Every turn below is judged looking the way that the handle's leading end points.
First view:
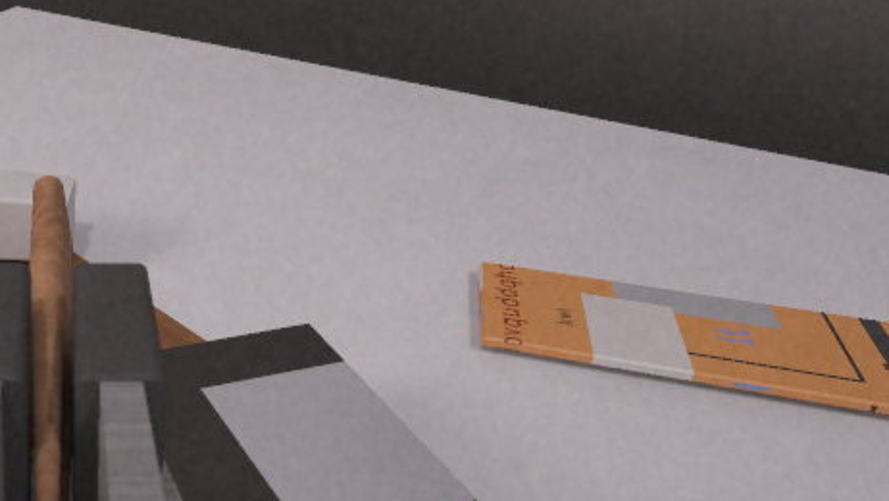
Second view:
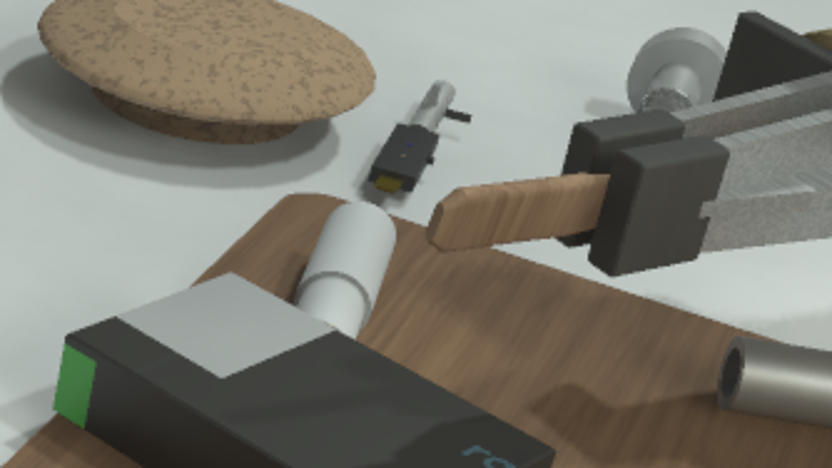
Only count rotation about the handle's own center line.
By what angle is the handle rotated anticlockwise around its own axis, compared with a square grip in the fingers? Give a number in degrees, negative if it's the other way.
8

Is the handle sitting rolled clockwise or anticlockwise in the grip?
anticlockwise
